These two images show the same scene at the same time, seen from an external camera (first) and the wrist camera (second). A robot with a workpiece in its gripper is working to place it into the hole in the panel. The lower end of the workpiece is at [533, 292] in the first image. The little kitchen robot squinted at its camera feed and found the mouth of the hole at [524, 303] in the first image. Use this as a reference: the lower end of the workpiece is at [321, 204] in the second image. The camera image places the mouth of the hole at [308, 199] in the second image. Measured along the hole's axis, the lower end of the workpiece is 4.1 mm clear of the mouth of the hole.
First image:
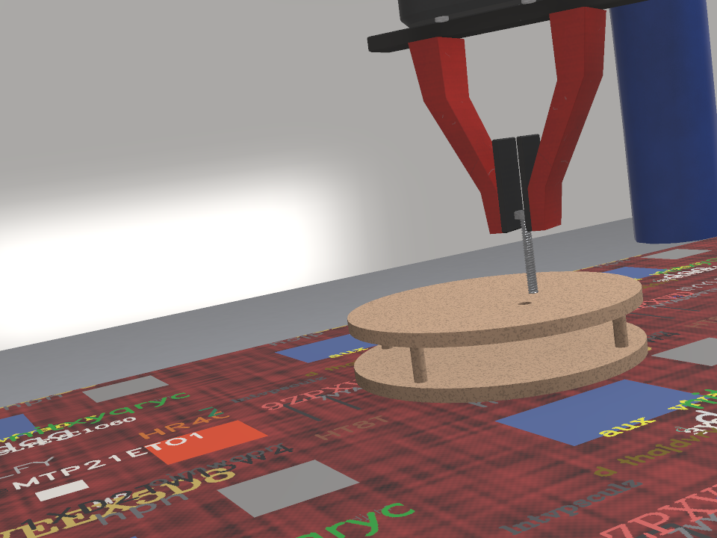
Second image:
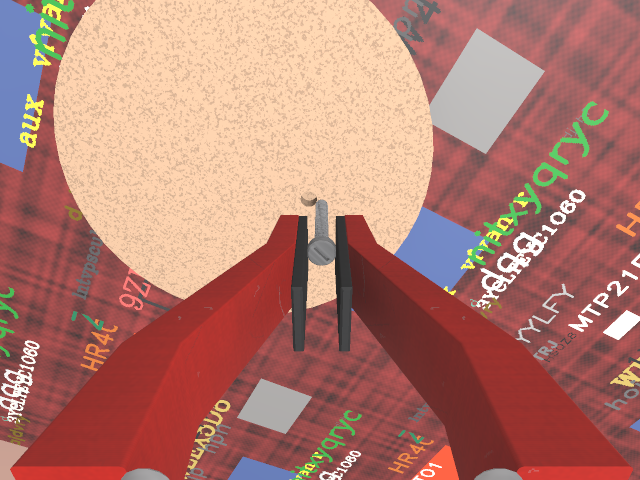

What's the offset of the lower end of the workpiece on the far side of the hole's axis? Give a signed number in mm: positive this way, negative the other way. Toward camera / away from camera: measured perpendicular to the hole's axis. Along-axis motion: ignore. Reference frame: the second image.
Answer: 0.1

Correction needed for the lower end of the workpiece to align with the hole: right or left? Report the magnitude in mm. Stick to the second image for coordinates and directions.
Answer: 4.2 mm left

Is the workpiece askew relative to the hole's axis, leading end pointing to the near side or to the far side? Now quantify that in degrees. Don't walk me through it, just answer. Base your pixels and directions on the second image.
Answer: 0 degrees
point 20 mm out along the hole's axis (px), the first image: [518, 252]
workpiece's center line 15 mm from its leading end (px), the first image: [529, 253]
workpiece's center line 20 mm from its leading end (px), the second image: [321, 233]
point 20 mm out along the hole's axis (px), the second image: [307, 226]
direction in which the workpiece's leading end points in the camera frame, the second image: [0.00, -0.49, 0.87]
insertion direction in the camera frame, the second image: [0.00, -0.49, 0.87]
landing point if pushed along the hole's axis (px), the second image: [321, 199]
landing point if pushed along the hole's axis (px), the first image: [534, 303]

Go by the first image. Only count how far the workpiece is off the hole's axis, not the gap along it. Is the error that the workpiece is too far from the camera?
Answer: No

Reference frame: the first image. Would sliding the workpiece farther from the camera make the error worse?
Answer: No
